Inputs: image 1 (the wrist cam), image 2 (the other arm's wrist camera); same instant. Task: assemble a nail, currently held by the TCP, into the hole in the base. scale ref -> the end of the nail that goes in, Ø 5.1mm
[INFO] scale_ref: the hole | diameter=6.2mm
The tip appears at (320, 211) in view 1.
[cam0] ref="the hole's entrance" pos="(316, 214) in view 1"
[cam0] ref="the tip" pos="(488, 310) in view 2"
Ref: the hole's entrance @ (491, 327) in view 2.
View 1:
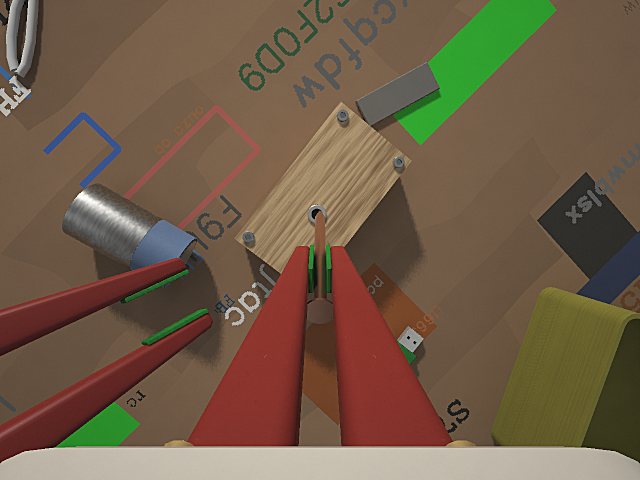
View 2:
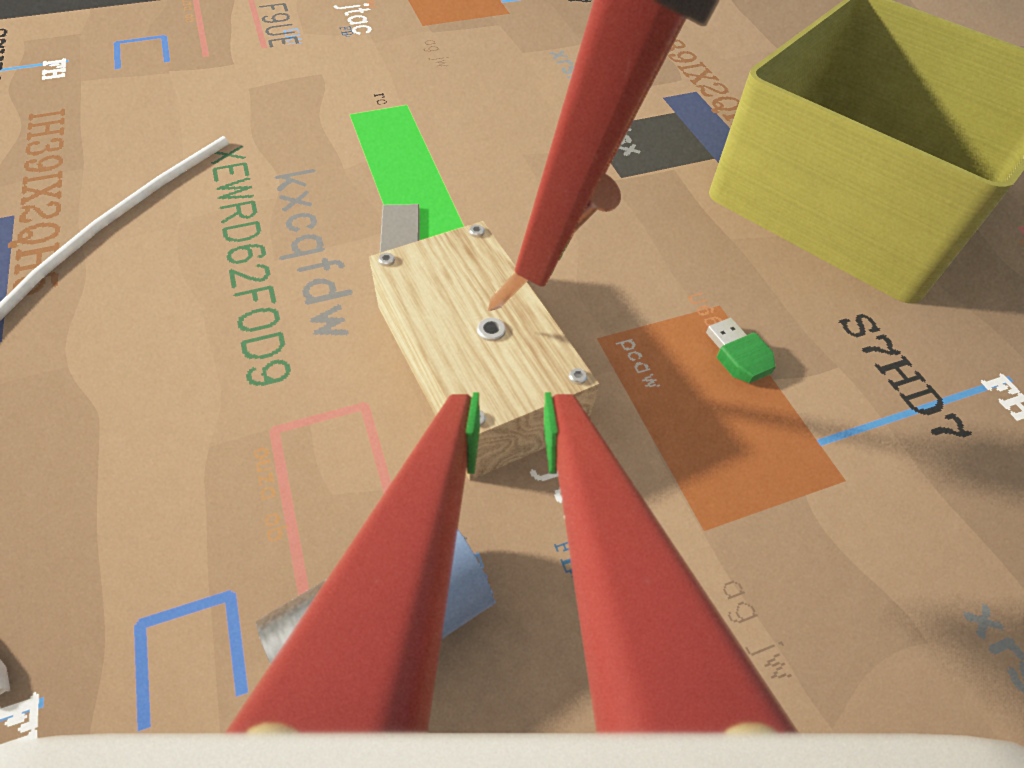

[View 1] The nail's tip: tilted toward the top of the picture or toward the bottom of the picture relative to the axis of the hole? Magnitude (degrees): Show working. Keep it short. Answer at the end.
Tip at (320, 211)
50 mm back along its center line: (320, 266)
If it were straight, that would be at (330, 212)
The difference has a component of 54.8 px toward the bottom of the picture
At about 2.44 px/mm, that's 54.8 / 2.44 = 22.5 mm
Its back end leans asin(22.5 / 50) = 27° that way, so its tip points toward the top of the picture
=> up, 27°
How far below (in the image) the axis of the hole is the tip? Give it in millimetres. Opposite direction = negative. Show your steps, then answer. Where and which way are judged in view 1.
Tip at (320, 211), hole at (316, 214)
Gap along the axis ≈ 7.4 mm
Pushed straight in, it lands at (318, 211)
Its miss has a component of 3.2 px toward the top of the picture
Scale that way ≈ 1.84 px/mm
Offset = 3.2 / 1.84 = 1.7 mm
=> -1.7
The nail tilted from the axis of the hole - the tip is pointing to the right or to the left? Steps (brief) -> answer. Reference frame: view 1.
Tip at (320, 211)
50 mm back along its center line: (320, 266)
If it were straight, that would be at (330, 212)
The difference has a component of 8.9 px to the left
At about 2.44 px/mm, that's 8.9 / 2.44 = 3.6 mm
Its back end leans asin(3.6 / 50) = 4° that way, so its tip points to the right
=> right
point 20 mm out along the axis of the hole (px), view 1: (319, 215)
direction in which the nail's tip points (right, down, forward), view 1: [0.00, -0.52, 0.85]
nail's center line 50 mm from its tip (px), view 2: (552, 243)
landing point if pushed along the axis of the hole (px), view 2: (488, 323)
